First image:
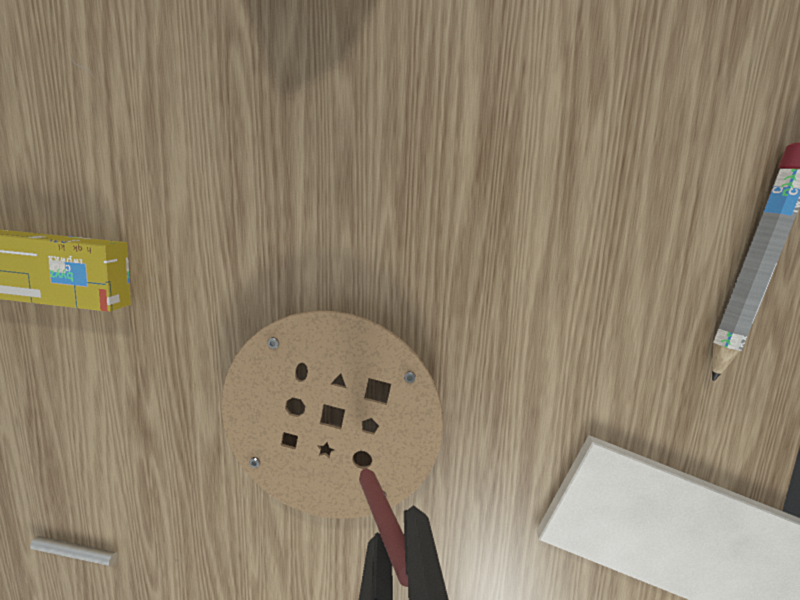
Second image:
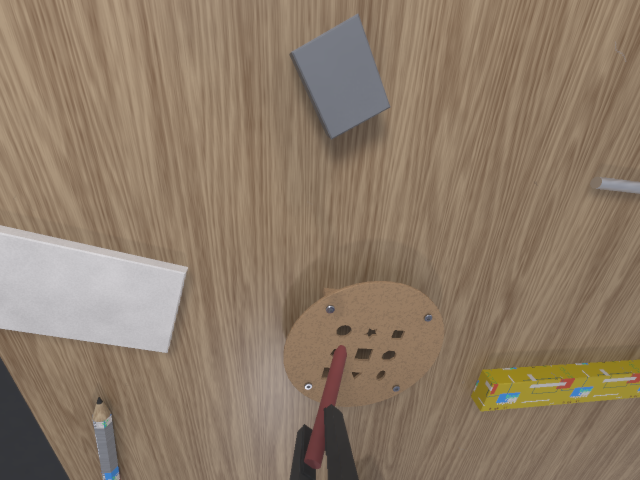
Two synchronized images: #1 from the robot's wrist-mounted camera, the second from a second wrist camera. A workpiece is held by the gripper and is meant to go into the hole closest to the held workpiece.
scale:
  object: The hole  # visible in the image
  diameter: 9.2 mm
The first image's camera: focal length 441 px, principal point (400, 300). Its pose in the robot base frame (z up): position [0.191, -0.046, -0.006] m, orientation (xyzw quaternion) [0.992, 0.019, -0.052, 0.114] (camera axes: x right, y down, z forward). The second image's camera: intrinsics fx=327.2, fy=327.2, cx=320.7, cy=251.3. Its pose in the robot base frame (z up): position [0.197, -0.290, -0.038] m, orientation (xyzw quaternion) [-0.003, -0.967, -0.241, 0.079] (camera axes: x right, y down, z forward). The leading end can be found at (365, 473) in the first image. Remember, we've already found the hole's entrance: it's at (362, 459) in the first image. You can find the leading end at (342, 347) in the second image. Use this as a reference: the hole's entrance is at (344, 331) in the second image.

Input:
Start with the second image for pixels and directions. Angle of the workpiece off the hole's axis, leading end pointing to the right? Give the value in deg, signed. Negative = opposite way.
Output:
24
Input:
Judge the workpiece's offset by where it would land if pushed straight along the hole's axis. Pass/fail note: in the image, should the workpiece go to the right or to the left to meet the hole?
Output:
To the right
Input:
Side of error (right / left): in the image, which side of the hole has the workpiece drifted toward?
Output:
Left
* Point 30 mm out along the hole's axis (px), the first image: (347, 504)
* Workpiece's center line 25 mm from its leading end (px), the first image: (379, 506)
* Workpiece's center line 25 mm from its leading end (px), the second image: (332, 387)
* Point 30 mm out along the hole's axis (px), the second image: (356, 372)
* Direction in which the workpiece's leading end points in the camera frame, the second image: [0.25, -0.53, 0.81]
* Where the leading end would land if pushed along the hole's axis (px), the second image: (338, 333)
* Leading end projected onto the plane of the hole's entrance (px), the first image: (369, 457)
